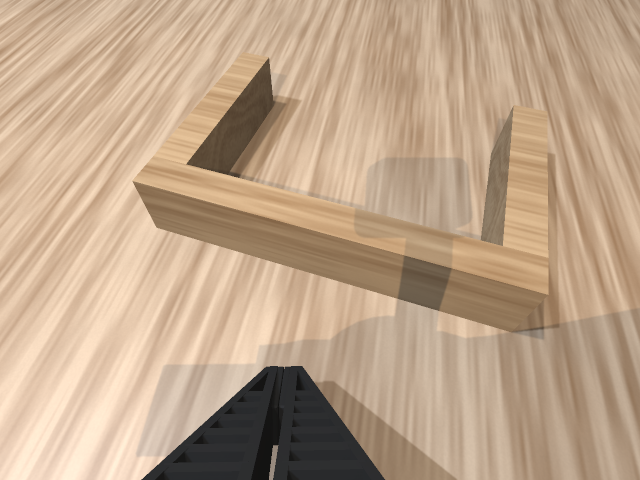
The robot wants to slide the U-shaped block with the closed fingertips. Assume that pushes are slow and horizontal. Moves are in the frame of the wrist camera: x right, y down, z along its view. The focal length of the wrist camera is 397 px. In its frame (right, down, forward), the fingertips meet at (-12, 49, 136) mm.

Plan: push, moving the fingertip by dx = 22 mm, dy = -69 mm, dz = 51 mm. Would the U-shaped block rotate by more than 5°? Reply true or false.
false

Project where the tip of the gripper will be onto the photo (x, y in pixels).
(340, 197)

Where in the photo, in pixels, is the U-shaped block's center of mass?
(344, 193)
